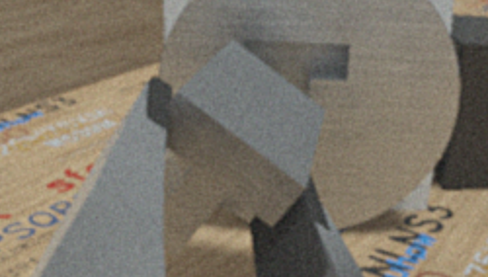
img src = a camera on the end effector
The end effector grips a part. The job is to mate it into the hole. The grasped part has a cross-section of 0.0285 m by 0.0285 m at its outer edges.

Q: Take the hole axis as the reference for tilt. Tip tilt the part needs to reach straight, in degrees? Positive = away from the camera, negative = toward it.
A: -2°
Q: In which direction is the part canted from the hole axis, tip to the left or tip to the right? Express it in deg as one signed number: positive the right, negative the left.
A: 9
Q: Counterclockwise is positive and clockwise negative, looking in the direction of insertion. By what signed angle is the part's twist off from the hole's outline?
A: -34°
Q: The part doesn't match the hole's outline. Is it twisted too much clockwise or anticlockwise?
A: clockwise
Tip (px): x=245, y=117
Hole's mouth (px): x=294, y=92
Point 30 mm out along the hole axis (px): x=299, y=131
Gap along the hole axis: 18.7 mm
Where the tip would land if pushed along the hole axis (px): x=247, y=95
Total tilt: 9 degrees
